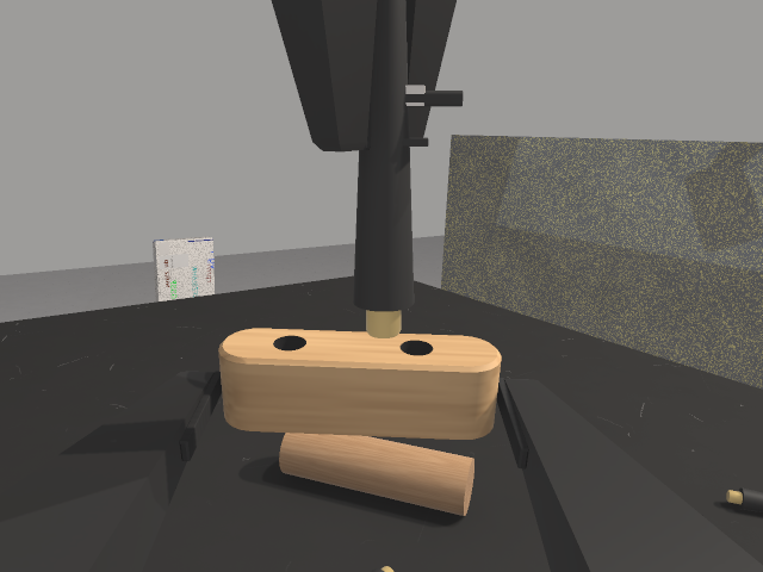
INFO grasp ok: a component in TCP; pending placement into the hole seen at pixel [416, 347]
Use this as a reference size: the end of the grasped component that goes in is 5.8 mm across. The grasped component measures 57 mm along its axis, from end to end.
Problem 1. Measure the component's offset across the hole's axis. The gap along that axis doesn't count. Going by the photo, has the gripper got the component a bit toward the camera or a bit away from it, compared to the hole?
A bit toward the camera, 16 mm.

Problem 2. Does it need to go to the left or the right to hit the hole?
right

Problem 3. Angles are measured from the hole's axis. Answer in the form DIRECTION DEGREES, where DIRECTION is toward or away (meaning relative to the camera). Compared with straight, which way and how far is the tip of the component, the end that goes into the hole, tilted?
toward 5

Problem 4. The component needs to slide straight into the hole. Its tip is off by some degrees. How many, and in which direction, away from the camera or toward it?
5 degrees, toward the camera.

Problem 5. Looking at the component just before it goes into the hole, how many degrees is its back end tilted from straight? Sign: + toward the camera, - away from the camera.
-5°
